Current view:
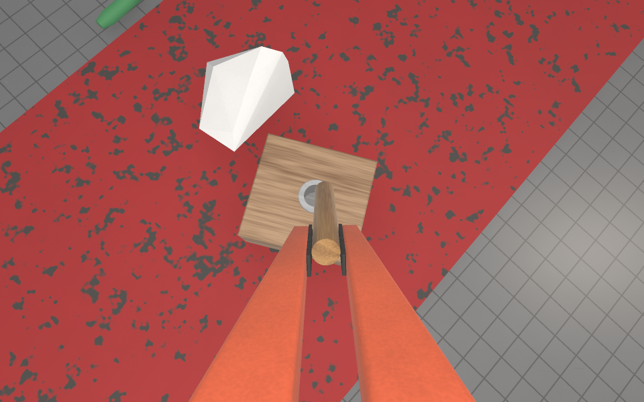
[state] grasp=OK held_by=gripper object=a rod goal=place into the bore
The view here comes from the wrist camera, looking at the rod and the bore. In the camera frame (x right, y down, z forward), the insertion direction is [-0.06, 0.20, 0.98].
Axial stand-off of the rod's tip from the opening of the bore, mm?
Unclear from nearly end-on: about 0 to 20 mm. A look from the side would help.
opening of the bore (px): (315, 195)
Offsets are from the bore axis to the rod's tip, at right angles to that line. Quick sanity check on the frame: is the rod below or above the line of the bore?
Above
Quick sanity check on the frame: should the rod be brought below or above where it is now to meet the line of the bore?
Below
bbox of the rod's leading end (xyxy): [315, 181, 333, 199]
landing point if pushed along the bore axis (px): (323, 192)
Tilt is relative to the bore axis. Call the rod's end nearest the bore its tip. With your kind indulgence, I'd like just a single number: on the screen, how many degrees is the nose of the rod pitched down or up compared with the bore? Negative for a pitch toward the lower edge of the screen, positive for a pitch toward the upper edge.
+29.7°
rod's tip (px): (324, 190)
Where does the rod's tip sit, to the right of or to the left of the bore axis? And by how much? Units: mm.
4 mm right
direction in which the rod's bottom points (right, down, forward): [-0.01, -0.31, 0.95]
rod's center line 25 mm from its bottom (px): (324, 206)
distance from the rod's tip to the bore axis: 5 mm
